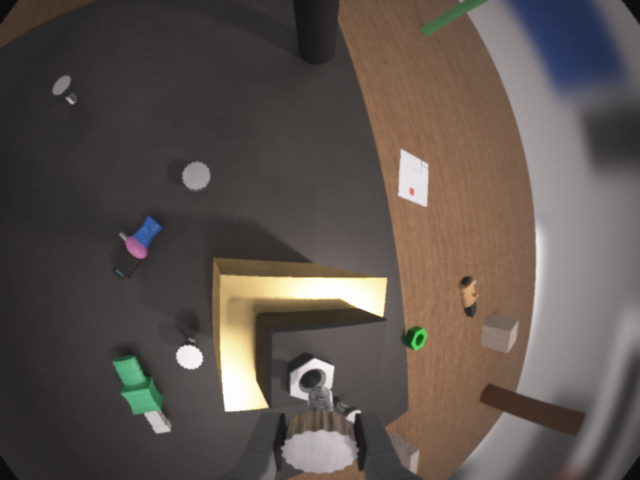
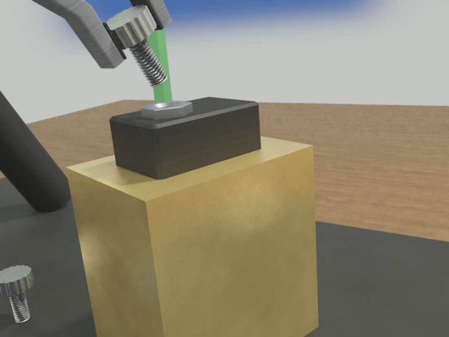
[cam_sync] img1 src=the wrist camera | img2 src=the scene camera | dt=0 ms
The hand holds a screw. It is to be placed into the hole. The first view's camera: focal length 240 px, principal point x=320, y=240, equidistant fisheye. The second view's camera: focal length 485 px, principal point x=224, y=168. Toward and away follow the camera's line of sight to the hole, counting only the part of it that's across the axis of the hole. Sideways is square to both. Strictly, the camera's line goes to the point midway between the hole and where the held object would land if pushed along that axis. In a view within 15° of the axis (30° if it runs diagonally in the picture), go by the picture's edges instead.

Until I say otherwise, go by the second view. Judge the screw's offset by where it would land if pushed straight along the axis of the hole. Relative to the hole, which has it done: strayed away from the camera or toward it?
toward
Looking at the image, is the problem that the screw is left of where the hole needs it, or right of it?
It's left of it.
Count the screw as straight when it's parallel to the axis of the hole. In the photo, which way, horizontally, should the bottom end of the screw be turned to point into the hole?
Left
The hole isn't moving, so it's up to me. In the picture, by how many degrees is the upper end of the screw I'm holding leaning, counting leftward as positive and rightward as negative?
21°
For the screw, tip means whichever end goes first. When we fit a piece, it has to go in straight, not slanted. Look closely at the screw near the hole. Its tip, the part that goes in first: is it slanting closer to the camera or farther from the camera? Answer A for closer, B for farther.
B
